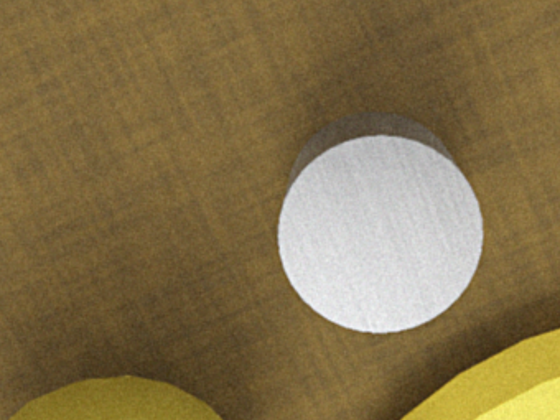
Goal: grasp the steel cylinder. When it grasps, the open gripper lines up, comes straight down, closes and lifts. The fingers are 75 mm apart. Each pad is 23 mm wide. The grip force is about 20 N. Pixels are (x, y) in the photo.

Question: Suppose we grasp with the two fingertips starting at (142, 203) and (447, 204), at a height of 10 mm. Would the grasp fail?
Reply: Yes.
